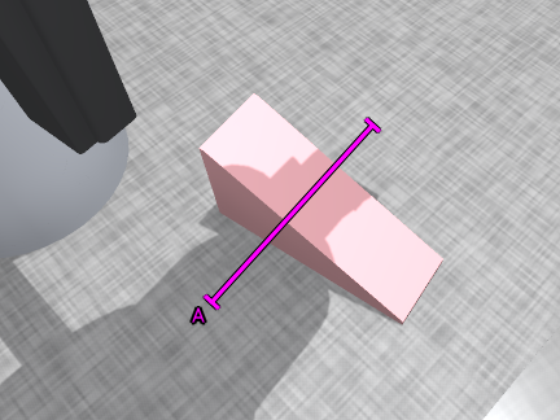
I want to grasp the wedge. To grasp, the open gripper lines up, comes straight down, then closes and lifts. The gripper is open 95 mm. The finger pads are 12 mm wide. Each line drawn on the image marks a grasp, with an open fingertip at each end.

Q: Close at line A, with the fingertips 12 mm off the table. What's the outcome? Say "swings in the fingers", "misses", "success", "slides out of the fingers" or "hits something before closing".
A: success
